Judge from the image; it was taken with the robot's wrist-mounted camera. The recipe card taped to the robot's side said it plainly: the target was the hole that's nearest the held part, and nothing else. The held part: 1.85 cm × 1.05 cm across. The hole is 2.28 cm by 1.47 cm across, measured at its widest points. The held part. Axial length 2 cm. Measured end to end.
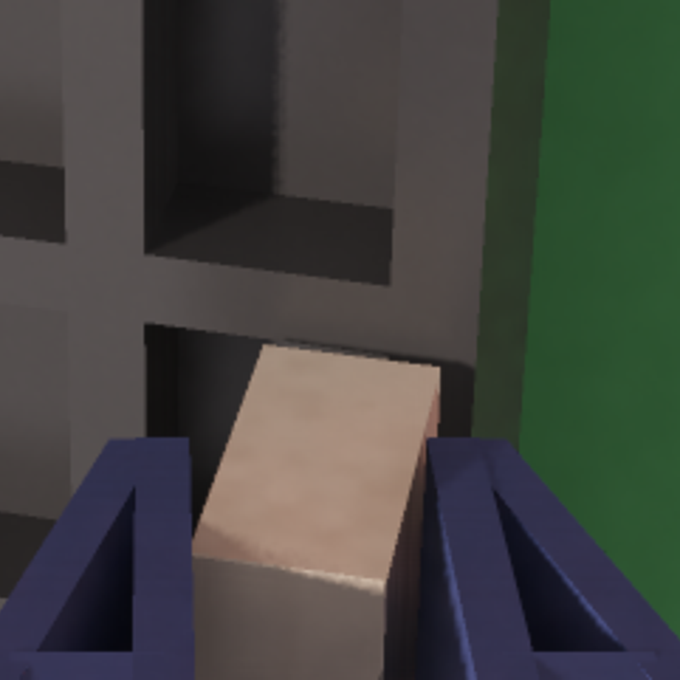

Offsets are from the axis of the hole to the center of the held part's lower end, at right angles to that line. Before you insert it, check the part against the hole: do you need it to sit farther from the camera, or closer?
Farther

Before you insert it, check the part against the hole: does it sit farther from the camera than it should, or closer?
Closer

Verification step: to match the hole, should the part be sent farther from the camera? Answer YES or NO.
YES

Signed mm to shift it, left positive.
4.8 mm

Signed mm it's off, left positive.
-4.8 mm

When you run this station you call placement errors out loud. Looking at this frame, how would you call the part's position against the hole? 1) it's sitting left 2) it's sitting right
2
